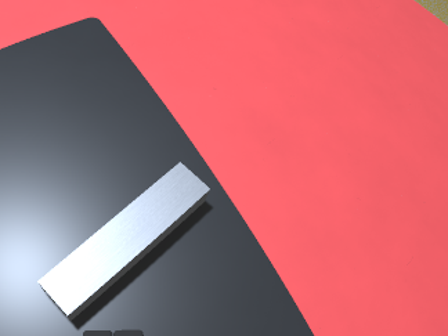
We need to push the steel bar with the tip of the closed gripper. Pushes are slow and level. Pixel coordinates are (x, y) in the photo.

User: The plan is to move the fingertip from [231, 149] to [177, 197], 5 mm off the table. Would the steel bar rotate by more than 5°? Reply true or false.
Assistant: false
